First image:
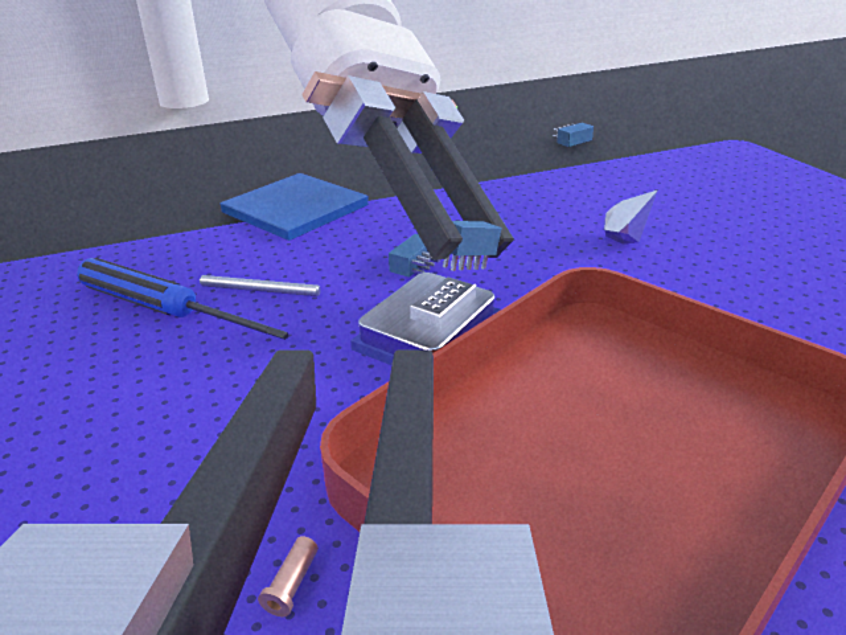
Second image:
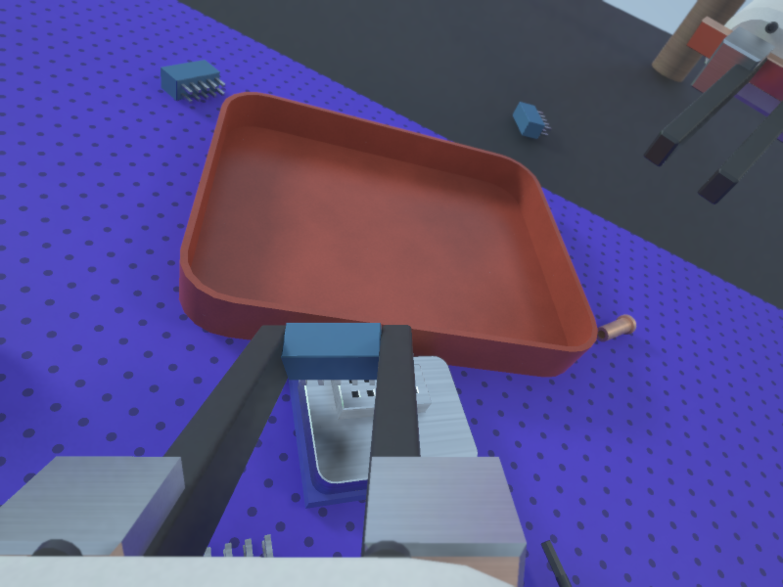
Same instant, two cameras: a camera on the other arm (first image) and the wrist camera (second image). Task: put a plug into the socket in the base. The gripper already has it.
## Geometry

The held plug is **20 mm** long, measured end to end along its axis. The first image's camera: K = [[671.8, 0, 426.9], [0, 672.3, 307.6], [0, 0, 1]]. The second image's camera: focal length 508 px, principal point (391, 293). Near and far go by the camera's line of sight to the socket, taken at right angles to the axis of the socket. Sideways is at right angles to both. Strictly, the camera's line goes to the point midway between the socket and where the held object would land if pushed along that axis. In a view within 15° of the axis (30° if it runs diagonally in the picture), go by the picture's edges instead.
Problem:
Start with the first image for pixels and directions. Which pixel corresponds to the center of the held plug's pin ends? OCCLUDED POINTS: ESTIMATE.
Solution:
(464, 268)
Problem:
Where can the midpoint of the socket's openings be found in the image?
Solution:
(443, 295)
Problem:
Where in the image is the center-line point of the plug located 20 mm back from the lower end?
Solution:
(473, 224)
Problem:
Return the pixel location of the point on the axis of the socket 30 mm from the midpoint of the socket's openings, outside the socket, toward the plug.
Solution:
(443, 233)
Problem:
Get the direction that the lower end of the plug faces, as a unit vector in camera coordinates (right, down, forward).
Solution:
[-0.18, 0.94, 0.28]
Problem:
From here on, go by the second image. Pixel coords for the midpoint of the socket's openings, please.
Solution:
(384, 384)
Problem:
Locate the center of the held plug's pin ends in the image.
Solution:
(339, 375)
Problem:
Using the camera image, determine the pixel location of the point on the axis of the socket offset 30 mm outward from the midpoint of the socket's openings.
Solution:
(416, 331)
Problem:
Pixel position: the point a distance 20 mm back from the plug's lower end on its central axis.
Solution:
(332, 339)
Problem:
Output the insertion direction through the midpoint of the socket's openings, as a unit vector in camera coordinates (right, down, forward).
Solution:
[-0.31, 0.63, 0.71]
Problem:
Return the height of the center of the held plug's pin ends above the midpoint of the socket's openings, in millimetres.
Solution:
6 mm
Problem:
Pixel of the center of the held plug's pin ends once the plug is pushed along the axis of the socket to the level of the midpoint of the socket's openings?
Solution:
(334, 385)
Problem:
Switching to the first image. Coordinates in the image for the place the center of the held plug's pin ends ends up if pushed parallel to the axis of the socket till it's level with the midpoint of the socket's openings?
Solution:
(464, 279)
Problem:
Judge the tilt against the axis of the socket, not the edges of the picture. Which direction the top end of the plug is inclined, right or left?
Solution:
It is inclined to the right.
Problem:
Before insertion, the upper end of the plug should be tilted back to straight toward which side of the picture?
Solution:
Left
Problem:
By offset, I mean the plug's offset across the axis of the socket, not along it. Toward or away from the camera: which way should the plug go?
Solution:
Toward the camera
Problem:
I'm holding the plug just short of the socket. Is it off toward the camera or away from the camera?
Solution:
It's off away from the camera.
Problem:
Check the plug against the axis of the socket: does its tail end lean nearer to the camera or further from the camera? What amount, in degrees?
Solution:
further, 16°
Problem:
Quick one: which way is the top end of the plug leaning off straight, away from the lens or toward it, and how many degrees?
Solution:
Away from the lens, 16°
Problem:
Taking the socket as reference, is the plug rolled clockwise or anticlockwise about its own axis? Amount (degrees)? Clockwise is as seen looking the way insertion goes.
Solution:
clockwise, 14°
